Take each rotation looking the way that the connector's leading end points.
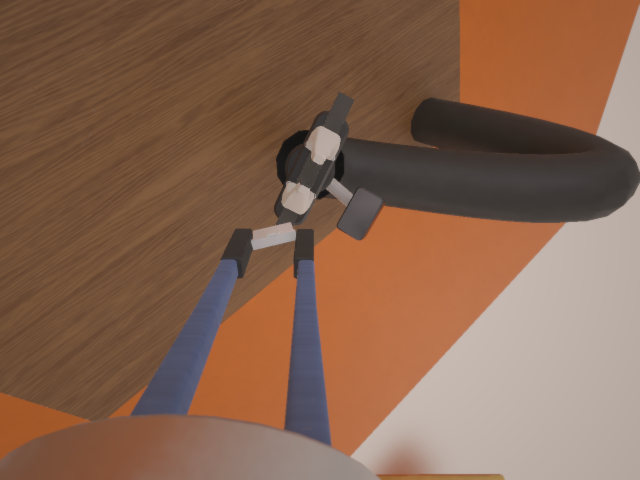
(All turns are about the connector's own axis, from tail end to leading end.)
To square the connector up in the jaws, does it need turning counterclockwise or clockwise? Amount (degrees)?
clockwise, 11.1°
